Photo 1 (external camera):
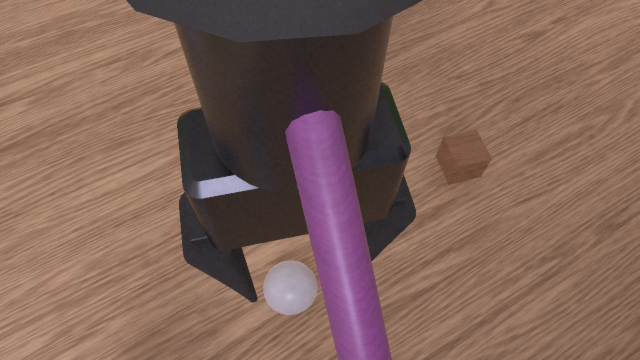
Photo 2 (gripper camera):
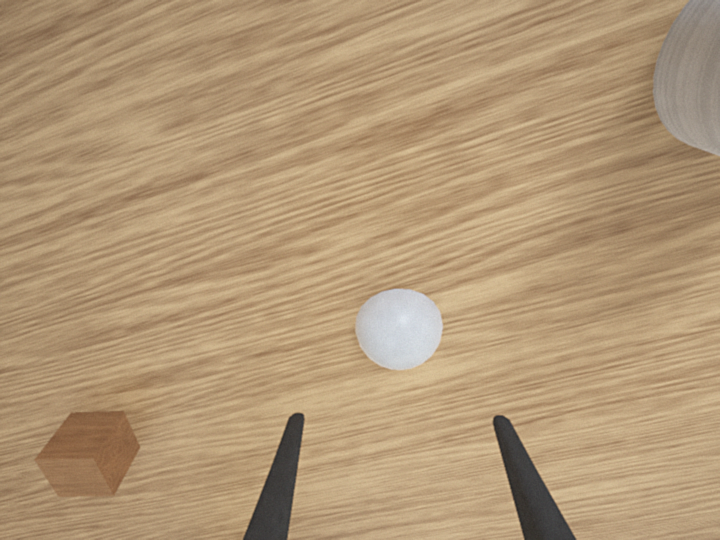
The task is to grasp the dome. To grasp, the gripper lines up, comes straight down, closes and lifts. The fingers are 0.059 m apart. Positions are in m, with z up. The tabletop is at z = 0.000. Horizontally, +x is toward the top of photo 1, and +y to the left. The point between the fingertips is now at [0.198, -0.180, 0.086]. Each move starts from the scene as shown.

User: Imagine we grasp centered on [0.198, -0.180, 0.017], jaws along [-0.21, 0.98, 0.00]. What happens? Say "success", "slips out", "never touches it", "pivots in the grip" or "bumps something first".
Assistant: never touches it

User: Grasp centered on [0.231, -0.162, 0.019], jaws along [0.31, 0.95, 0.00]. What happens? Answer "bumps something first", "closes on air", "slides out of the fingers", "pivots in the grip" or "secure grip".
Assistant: slides out of the fingers

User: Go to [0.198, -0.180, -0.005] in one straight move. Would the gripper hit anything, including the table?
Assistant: Yes
